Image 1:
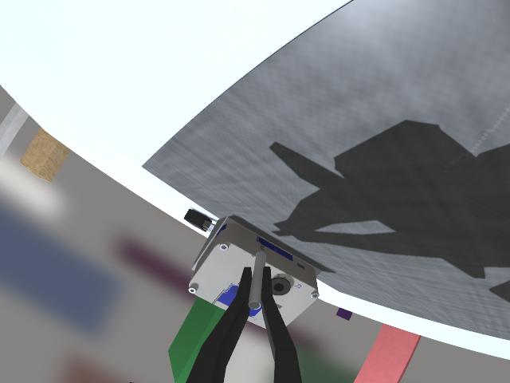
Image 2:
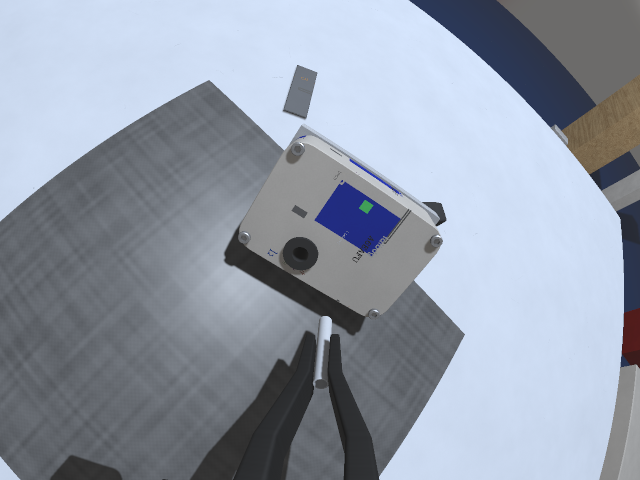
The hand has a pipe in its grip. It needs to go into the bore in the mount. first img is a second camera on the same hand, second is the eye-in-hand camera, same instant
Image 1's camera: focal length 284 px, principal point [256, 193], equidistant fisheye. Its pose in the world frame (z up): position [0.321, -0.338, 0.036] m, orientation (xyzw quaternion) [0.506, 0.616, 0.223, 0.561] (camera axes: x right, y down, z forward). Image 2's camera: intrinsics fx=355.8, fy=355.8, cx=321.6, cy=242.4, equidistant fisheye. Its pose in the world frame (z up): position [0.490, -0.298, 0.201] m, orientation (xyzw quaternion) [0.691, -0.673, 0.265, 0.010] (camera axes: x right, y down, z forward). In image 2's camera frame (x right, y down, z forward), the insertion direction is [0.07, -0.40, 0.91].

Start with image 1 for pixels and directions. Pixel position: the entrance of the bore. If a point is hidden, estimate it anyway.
[278, 287]
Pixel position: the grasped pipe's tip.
[261, 255]
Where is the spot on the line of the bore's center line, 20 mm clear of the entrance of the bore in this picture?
[278, 305]
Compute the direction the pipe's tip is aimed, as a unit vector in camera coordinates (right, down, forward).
[0.09, -0.40, 0.91]
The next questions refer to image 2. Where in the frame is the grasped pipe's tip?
[325, 321]
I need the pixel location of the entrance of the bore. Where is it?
[300, 254]
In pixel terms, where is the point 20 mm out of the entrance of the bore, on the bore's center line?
[295, 272]
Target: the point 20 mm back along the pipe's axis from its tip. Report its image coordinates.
[323, 343]
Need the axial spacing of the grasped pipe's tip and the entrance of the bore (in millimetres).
7.9
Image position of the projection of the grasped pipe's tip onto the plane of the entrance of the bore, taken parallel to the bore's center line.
[326, 313]
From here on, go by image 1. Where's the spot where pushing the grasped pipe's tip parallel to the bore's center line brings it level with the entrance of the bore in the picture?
[261, 249]
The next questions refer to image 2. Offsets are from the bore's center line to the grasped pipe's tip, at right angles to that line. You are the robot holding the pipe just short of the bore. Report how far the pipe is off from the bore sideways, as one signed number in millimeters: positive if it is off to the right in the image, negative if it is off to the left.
+20.0 mm
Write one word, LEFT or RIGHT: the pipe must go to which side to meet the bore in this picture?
LEFT
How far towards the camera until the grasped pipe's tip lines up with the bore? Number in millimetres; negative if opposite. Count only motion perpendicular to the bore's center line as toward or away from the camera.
34.8
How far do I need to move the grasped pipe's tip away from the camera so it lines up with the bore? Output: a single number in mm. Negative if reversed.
-34.8
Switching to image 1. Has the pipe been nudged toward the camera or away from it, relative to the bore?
Toward it
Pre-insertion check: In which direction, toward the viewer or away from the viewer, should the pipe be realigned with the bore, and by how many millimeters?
Away from the viewer, 37.4 mm
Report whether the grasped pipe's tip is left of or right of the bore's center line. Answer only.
left
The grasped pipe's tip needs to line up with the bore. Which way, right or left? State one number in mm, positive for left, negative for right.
-14.5
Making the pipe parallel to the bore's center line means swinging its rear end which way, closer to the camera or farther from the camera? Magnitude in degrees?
0°
